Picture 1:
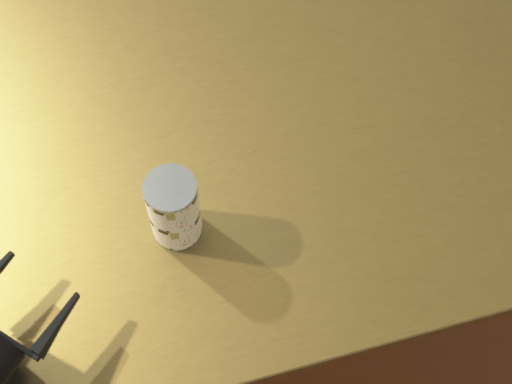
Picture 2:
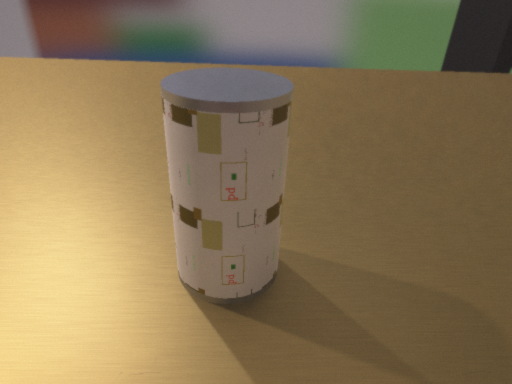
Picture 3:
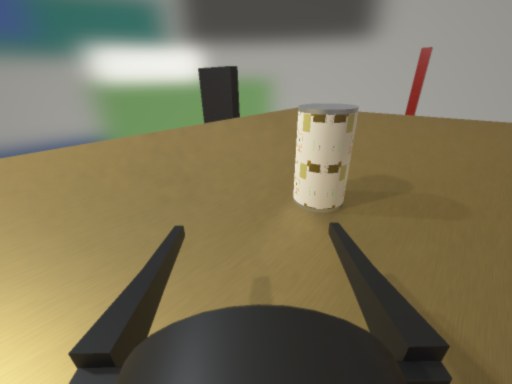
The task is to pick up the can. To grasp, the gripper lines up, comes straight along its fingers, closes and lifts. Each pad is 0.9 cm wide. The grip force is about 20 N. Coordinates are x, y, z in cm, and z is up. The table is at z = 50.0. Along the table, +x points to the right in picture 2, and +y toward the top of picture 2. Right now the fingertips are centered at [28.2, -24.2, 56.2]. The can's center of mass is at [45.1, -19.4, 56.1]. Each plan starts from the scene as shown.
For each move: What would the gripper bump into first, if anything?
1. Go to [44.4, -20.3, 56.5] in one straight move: Nothing
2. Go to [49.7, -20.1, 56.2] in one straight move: The can
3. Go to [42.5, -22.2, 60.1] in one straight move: Nothing
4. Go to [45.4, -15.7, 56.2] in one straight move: The can
